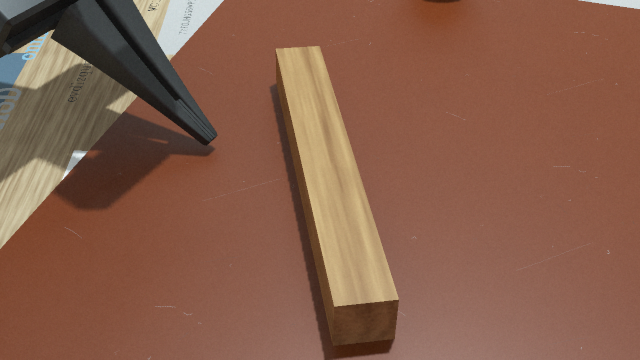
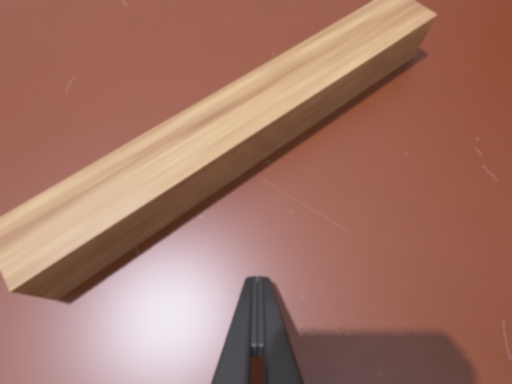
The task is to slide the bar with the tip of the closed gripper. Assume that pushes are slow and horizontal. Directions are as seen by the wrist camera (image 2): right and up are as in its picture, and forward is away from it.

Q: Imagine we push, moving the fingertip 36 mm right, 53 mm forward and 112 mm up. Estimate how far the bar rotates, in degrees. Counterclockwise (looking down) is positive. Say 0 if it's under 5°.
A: 10

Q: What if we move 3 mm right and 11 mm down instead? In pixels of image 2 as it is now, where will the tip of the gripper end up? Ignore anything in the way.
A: [263, 304]
